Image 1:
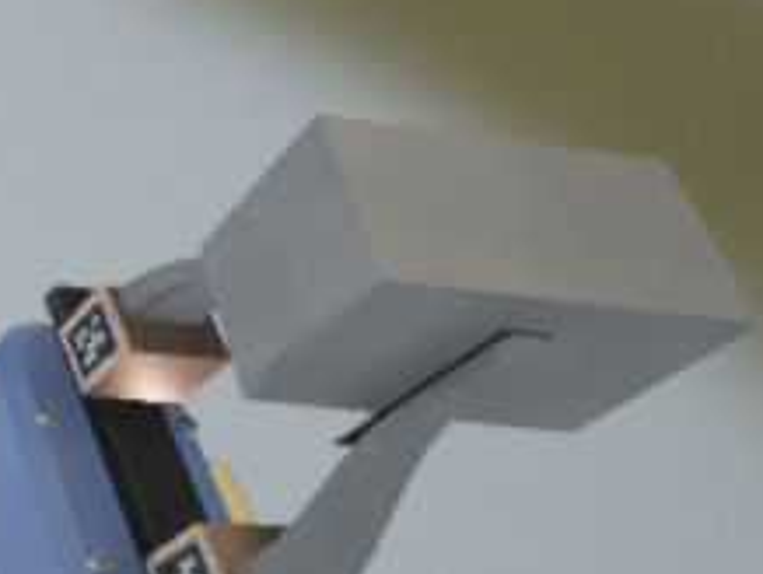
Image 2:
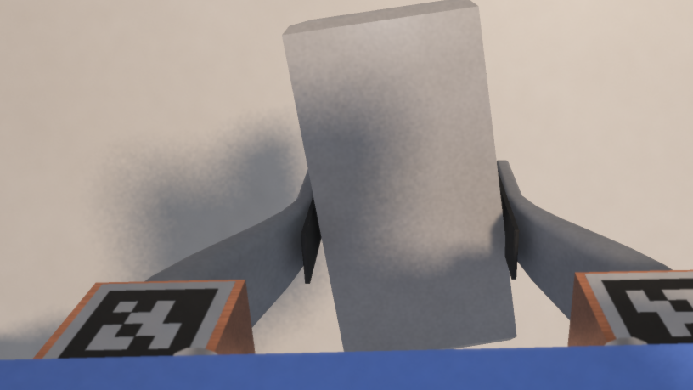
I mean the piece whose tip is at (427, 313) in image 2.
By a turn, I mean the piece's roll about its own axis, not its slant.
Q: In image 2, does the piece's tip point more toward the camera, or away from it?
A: Away

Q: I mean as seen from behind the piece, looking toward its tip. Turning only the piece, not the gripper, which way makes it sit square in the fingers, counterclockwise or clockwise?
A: Clockwise

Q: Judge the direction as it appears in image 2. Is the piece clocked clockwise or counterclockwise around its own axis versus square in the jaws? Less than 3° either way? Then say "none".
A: none
